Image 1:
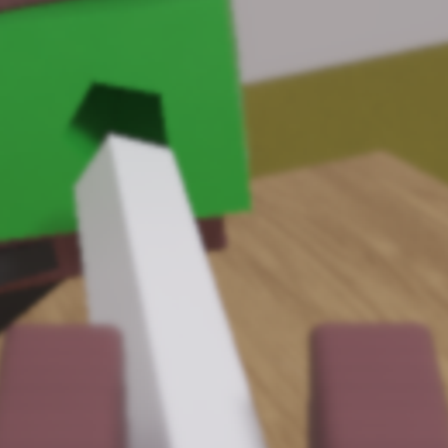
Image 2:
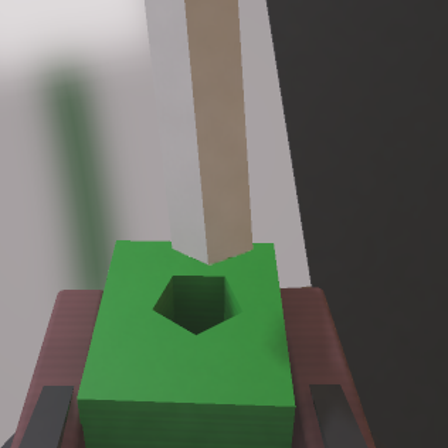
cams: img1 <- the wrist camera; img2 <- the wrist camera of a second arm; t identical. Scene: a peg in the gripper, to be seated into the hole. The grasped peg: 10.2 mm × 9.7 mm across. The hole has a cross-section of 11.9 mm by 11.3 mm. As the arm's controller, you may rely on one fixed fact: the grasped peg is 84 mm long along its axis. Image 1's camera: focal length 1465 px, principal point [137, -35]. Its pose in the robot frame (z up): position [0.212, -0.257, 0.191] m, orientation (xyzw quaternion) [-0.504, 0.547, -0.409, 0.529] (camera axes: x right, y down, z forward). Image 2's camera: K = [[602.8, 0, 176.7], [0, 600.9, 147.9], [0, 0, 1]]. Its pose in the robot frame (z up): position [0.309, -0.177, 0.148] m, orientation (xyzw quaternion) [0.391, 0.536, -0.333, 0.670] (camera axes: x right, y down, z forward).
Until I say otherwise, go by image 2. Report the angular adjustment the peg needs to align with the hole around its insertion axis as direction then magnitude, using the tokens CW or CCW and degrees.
CCW 6
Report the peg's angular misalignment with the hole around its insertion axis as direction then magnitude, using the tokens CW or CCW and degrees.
CW 6
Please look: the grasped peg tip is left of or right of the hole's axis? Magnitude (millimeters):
2.1 mm right
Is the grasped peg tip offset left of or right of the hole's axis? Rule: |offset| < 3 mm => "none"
none
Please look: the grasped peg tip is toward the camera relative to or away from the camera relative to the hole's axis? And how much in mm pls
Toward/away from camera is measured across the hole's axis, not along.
1.0 mm away
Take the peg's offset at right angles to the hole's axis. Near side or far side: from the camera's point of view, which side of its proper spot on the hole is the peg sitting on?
Far side
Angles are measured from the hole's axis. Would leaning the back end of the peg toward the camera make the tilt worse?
No
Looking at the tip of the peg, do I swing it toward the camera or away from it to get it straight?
Away
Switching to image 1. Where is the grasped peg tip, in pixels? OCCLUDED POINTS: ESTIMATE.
[127, 181]
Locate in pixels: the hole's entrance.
[118, 130]
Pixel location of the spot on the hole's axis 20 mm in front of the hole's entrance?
[108, 216]
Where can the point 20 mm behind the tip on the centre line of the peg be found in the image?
[144, 259]
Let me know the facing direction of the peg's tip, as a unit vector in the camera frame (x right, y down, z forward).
[-0.08, -0.20, 0.98]
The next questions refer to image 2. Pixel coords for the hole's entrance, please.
[197, 300]
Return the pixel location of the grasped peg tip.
[214, 246]
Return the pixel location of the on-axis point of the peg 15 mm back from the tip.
[204, 136]
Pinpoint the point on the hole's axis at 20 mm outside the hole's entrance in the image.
[196, 171]
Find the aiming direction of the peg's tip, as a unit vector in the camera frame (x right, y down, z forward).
[0.10, 0.93, 0.35]
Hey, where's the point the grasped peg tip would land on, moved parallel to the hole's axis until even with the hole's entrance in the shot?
[213, 295]
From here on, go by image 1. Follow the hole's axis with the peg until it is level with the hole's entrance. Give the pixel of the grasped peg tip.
[131, 147]
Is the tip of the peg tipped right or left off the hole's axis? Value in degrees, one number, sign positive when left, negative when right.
+6
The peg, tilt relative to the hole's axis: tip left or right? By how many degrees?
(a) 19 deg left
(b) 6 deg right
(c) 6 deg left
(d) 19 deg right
c
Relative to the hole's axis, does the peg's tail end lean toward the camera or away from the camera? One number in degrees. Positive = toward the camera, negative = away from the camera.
+6
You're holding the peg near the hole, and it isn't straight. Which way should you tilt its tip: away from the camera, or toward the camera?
toward
